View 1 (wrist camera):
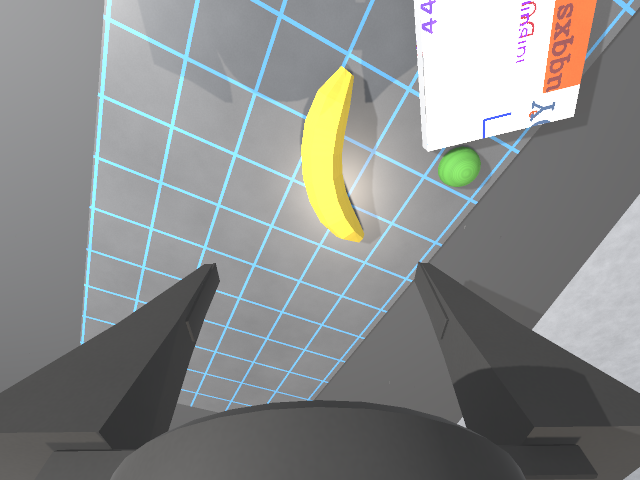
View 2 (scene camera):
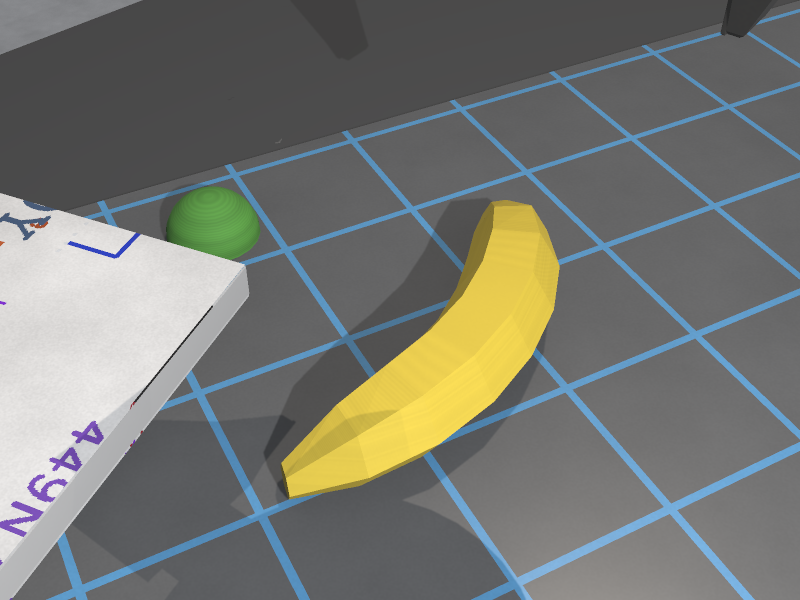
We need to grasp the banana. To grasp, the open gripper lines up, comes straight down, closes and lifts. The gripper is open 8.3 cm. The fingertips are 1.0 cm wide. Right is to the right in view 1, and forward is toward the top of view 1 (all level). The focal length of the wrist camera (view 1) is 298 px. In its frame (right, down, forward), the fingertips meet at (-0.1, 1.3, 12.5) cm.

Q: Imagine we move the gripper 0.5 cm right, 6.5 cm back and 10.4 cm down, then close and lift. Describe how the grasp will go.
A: The fingers miss it, and close on air.
